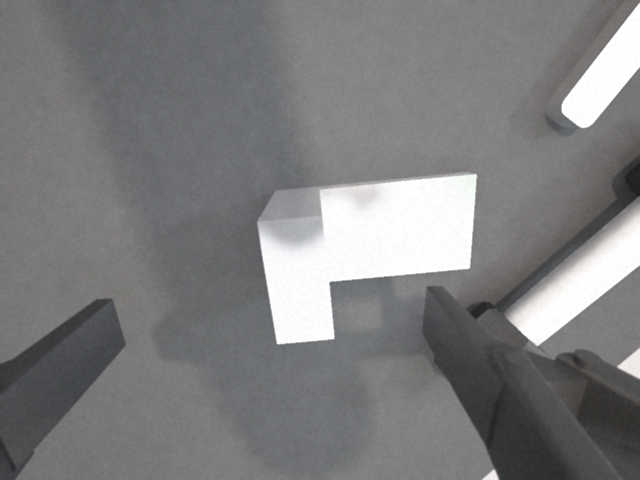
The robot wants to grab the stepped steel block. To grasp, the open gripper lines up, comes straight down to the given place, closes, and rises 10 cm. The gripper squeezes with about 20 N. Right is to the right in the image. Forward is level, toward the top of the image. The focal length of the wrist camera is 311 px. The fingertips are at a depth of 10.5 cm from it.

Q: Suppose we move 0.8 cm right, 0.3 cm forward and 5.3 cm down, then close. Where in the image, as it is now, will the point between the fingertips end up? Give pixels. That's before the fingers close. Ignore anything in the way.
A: (302, 251)

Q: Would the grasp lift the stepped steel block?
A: Yes.
